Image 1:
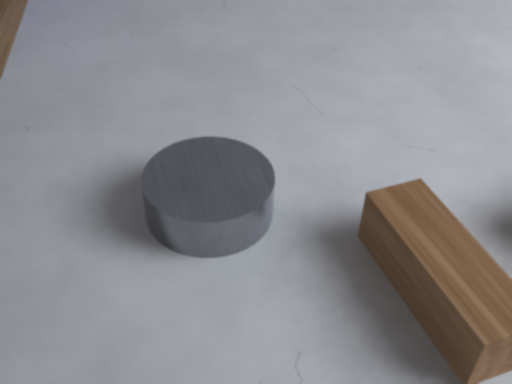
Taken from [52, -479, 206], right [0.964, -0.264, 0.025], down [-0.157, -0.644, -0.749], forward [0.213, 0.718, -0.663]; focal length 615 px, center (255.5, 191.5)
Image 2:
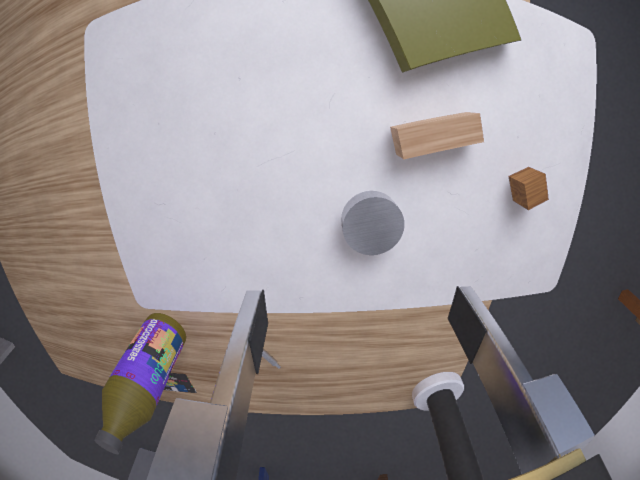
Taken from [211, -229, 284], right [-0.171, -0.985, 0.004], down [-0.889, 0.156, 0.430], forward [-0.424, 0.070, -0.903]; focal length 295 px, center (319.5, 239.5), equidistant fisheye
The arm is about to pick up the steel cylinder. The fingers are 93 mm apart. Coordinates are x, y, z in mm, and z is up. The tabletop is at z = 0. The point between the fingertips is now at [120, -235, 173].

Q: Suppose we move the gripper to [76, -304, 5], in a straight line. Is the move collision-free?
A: No.

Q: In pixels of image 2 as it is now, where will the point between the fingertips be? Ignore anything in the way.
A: [410, 229]
